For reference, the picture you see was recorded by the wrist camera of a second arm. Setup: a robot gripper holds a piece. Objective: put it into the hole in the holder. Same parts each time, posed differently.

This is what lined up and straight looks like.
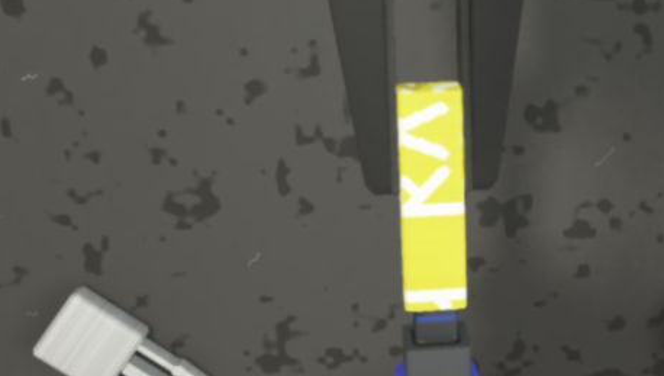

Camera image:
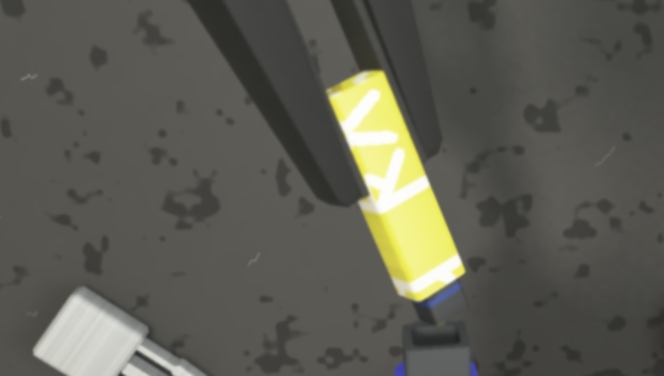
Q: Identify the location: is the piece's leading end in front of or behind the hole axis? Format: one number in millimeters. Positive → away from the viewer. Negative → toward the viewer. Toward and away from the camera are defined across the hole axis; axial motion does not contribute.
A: 1.1

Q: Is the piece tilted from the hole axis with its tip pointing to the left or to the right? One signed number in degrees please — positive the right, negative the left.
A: 20

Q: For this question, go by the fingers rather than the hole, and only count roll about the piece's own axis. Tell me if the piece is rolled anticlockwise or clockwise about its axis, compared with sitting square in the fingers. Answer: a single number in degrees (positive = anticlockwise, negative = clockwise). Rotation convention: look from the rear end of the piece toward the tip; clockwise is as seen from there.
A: -4

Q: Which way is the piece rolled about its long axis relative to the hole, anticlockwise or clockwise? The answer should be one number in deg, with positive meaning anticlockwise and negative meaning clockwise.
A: 27

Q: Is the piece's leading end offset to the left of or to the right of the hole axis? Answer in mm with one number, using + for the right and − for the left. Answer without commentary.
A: 1.6
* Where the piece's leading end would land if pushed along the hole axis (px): (445, 332)

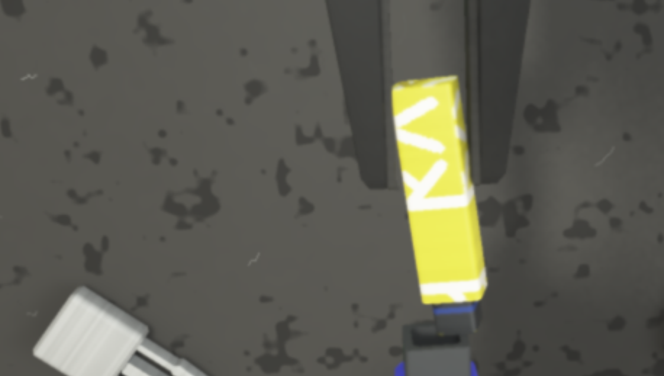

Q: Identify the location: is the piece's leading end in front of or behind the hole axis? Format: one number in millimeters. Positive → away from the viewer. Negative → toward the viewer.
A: 1.9

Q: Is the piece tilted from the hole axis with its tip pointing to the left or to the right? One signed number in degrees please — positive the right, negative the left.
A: 7

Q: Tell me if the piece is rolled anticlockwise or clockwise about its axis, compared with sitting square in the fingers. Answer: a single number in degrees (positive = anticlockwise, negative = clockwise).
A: -16

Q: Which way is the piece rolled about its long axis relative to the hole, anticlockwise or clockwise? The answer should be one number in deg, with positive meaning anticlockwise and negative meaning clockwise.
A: -16

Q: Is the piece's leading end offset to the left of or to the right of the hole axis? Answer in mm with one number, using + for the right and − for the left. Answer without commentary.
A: 4.1
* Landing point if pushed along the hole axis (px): (460, 329)

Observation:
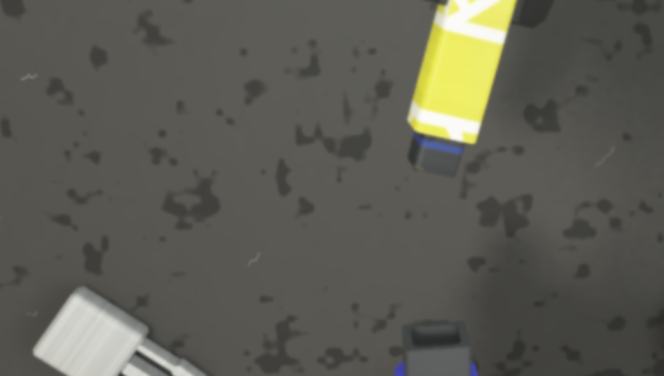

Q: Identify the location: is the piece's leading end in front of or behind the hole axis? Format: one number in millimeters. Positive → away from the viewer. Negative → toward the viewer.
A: -1.4

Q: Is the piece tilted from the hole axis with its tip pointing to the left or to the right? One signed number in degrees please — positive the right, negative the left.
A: -17

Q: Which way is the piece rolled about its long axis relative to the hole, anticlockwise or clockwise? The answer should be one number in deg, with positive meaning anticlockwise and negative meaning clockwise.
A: 8

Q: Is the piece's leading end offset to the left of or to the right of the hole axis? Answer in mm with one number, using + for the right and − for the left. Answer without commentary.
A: 0.0
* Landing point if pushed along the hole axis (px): (435, 339)

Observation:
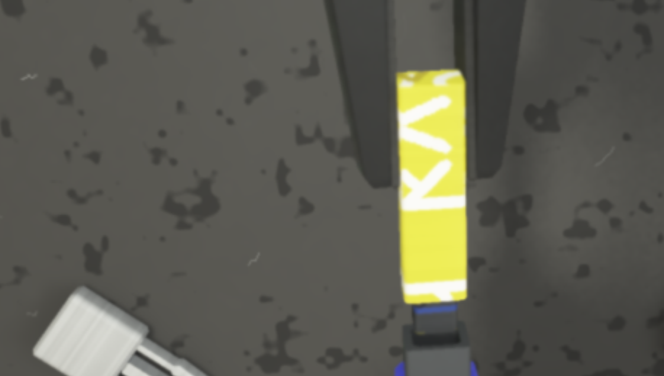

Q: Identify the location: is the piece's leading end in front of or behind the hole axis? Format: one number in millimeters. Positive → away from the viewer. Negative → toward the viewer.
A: -1.4

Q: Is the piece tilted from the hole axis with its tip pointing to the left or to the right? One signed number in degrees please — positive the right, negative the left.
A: 0

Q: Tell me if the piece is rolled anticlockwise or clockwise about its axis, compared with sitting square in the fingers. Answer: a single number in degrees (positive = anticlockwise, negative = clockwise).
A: -7

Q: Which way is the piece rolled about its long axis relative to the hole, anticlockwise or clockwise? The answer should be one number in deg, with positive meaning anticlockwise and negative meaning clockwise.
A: 2

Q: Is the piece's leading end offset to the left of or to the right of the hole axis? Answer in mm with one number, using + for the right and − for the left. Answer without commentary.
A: -0.1
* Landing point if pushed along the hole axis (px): (434, 339)

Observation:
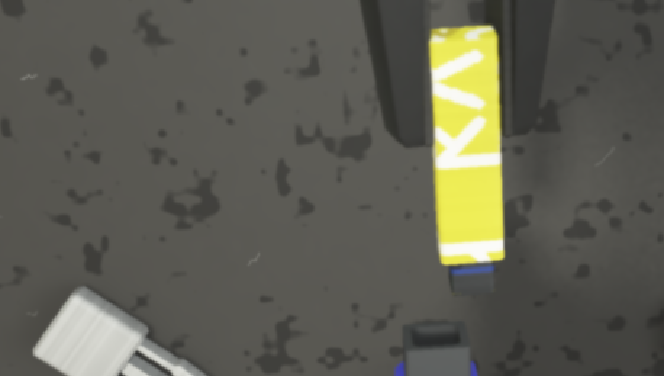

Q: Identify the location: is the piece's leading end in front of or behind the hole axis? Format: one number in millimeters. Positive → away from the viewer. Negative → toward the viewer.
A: -2.2

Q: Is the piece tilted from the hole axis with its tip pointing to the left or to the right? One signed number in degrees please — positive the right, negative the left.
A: 1

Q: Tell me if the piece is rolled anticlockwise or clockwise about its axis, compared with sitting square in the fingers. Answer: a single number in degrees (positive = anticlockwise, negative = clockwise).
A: -16

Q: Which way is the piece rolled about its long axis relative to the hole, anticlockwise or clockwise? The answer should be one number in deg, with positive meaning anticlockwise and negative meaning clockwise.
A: 0

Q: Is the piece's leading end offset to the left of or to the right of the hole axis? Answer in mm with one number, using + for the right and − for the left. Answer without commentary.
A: 6.0
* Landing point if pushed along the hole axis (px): (472, 340)

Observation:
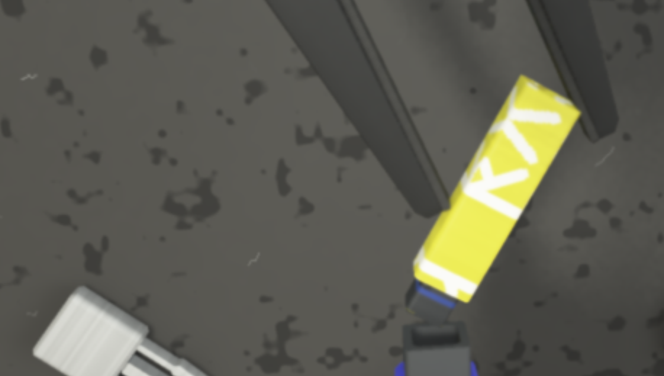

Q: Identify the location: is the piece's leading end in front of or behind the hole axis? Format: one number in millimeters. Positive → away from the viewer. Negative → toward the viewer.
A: -0.1

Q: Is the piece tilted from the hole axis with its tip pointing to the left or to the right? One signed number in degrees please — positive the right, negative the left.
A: -30

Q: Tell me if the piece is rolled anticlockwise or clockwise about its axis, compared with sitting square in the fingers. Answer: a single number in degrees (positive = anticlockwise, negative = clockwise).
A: -2

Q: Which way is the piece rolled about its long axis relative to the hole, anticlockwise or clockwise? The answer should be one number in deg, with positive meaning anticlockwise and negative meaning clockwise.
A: -2

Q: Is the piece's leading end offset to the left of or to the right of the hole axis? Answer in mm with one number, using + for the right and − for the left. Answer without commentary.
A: -1.9
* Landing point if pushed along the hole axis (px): (423, 336)

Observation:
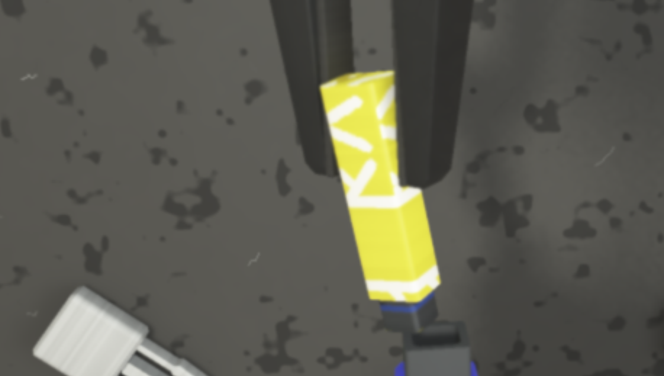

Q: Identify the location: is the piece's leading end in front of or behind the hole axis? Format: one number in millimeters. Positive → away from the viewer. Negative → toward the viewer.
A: -0.5

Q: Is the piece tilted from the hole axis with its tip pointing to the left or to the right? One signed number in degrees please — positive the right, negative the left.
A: 10

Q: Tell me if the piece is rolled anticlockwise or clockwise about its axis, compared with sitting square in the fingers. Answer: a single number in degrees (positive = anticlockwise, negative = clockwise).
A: 0

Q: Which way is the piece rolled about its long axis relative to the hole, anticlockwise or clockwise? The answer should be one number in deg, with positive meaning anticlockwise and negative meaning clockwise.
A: -35

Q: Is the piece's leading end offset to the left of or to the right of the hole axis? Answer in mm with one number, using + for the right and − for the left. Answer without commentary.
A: -3.7
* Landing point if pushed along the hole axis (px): (413, 337)
